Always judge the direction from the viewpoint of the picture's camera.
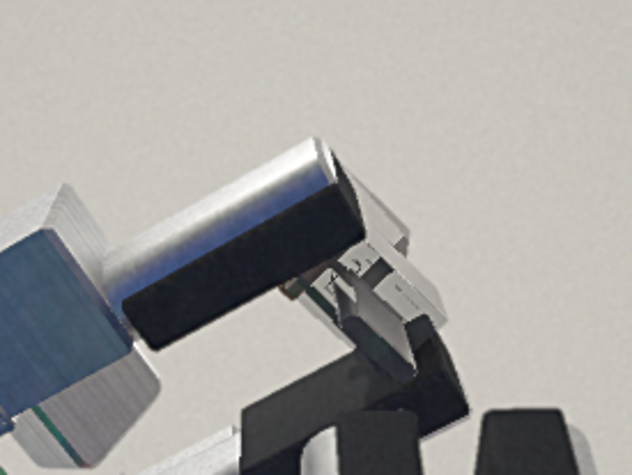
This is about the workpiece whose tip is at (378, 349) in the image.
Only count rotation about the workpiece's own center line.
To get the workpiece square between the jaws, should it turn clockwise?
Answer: Yes
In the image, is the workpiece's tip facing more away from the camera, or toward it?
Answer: Toward
